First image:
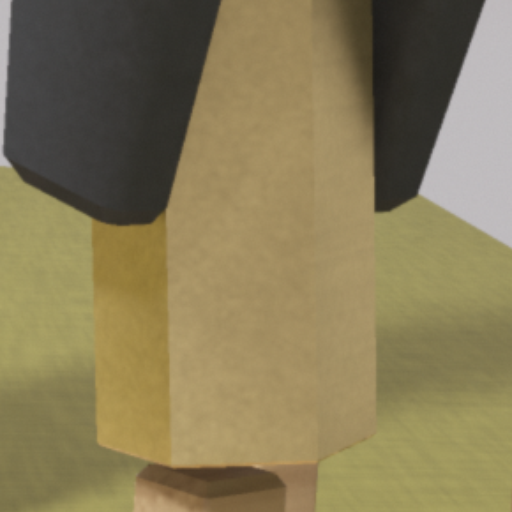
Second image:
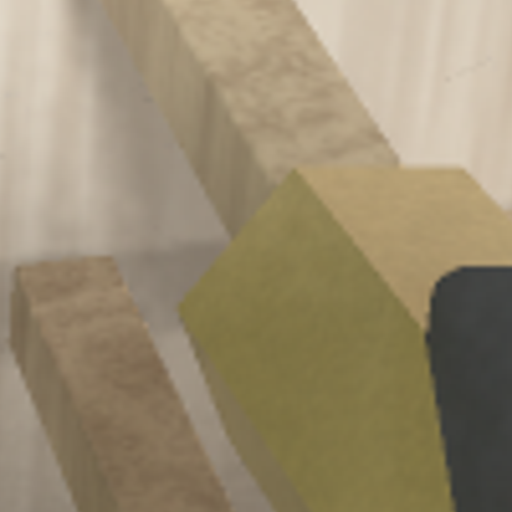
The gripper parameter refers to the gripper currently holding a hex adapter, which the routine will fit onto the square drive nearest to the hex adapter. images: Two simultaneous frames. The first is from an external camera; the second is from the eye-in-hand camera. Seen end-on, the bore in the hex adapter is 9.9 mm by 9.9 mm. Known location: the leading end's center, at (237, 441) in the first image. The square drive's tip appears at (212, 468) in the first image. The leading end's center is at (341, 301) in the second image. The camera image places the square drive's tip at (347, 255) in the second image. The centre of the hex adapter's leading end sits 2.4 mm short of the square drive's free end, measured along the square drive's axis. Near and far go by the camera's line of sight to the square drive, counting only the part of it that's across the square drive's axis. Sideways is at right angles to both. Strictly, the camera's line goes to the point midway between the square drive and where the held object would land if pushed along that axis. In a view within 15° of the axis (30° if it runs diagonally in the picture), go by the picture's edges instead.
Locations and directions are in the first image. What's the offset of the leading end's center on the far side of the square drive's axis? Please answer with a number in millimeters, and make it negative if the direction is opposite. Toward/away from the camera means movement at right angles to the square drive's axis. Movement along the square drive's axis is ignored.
0

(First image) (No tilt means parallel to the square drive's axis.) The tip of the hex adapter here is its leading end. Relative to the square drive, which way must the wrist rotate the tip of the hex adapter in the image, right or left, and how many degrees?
Left, 4.8 degrees

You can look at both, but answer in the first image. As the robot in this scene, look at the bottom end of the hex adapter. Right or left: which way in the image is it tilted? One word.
right

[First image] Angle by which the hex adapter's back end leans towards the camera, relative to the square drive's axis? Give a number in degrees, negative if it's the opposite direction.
-0.6

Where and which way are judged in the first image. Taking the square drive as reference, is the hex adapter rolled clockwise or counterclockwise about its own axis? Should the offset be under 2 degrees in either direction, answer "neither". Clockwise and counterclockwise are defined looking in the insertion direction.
counterclockwise

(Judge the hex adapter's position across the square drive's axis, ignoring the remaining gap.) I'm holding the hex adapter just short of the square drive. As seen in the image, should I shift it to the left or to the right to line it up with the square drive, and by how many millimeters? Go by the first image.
To the left, 2 mm

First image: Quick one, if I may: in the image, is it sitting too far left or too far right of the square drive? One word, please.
right
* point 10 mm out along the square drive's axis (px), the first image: (220, 352)
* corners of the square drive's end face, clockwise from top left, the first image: (146, 463), (216, 454), (278, 472), (208, 483)
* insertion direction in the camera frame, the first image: [-0.07, 0.99, 0.13]
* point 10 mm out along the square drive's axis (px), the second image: (406, 353)
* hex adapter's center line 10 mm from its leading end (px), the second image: (411, 393)
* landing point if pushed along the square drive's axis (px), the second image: (328, 278)
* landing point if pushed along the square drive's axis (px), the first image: (235, 469)
